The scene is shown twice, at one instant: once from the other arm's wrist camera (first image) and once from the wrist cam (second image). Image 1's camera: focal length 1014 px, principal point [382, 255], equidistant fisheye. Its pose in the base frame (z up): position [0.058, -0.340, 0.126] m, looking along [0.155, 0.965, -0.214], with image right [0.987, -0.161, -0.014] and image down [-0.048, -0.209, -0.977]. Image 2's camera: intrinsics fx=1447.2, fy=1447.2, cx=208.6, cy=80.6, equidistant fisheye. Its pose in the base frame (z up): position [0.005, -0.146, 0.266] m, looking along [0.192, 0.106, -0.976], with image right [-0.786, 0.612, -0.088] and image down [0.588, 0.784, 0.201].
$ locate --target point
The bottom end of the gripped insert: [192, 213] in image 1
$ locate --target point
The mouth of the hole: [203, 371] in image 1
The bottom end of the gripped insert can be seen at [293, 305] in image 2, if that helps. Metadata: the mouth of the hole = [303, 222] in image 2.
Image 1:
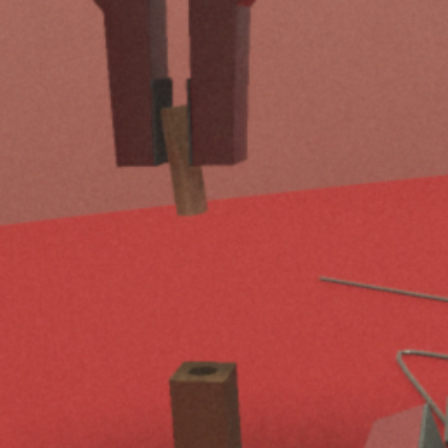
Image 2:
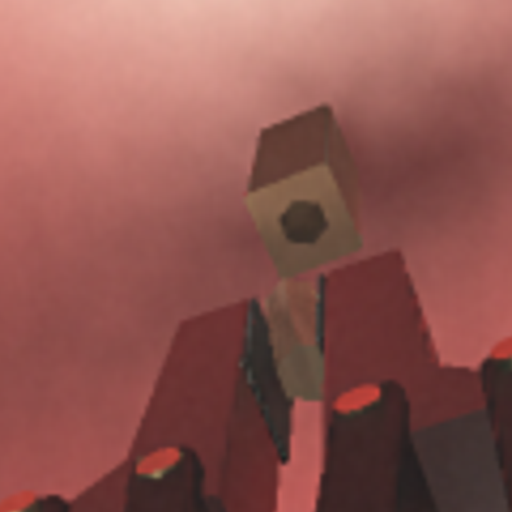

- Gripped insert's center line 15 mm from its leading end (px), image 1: [183, 152]
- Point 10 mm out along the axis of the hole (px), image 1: [200, 333]
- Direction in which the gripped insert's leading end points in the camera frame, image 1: [0.13, 0.97, 0.21]
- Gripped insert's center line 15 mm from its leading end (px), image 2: [301, 341]
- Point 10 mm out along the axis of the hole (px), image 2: [302, 241]
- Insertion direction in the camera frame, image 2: [0.09, -0.20, 0.98]
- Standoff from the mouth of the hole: 40.5 mm
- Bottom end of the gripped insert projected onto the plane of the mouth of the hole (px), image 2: [301, 216]
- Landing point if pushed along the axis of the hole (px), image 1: [202, 372]
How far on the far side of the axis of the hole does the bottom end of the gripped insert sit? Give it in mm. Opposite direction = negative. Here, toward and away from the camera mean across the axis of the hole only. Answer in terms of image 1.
-1.0
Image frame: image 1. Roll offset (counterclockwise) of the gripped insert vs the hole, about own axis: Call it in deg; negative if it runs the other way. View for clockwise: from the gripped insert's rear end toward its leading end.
-3
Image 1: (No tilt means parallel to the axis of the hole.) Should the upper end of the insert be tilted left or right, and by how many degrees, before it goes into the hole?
Right, 6 degrees
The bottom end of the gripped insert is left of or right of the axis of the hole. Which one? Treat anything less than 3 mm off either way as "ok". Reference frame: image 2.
ok
